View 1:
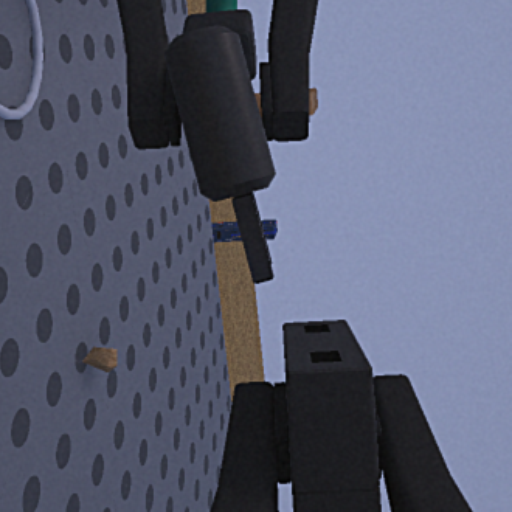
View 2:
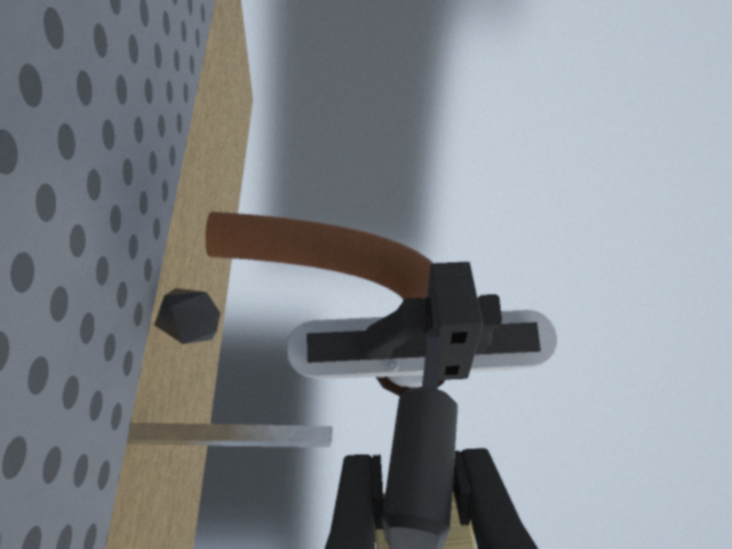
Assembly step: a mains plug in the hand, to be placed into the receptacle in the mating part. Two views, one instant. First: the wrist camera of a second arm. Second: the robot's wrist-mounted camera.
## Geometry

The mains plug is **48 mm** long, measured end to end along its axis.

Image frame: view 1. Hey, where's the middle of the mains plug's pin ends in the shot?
(263, 272)
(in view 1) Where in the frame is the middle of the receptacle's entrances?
(320, 341)
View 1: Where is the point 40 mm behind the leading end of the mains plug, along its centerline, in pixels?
(214, 86)
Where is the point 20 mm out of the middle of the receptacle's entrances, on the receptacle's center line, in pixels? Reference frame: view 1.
(314, 229)
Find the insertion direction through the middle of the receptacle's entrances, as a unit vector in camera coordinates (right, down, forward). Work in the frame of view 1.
[0.05, 1.00, -0.07]
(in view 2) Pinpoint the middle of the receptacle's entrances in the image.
(455, 355)
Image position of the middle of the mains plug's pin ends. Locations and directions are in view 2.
(432, 360)
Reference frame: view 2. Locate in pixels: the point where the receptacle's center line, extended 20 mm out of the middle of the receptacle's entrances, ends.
(464, 412)
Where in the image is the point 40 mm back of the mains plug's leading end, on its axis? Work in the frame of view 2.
(417, 506)
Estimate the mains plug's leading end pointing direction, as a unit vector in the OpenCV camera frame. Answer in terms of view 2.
[0.17, -0.79, 0.59]
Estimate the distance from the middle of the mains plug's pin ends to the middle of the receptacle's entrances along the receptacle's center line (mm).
11 mm
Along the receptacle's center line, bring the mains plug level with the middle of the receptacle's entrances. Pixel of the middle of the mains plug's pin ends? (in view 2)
(428, 329)
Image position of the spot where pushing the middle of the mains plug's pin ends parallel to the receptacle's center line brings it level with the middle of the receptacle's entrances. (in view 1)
(266, 325)
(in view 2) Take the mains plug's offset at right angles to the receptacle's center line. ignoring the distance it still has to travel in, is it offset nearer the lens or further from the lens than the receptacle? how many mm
nearer the lens, 18 mm
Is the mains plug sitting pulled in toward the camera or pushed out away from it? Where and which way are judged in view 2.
Pulled in toward the camera, 18 mm.
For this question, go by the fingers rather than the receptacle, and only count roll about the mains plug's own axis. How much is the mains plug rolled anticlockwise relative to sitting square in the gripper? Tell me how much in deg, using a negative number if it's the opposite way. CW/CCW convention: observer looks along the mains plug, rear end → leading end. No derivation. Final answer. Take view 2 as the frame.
0
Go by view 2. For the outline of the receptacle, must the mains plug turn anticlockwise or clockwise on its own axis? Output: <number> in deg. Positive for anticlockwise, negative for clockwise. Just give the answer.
-1
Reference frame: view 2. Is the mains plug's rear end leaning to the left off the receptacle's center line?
yes
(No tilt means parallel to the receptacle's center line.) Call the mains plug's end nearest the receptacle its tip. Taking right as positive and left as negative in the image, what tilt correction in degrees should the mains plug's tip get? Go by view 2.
-12°
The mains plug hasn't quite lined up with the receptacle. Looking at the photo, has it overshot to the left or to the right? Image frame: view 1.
It has overshot to the left.
